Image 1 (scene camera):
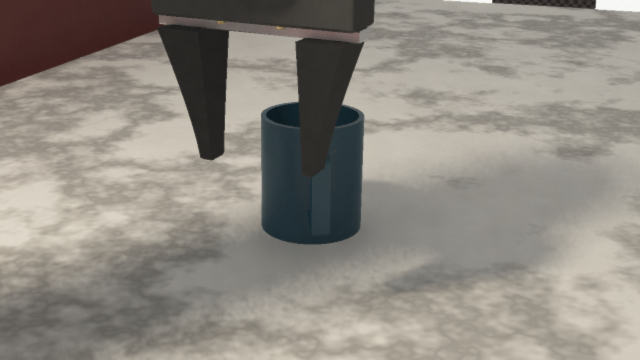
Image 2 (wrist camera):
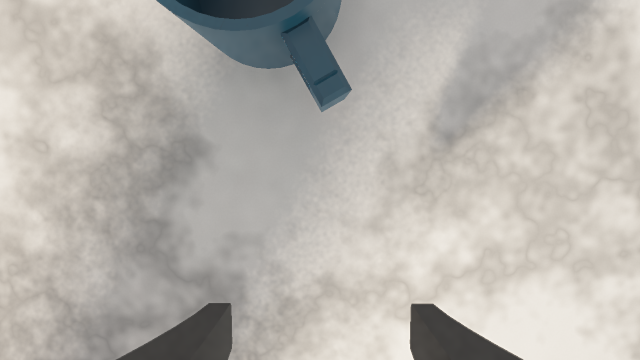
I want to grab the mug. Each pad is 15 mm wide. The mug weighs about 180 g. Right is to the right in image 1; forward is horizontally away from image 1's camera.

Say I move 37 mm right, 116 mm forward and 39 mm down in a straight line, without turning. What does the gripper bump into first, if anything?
The mug
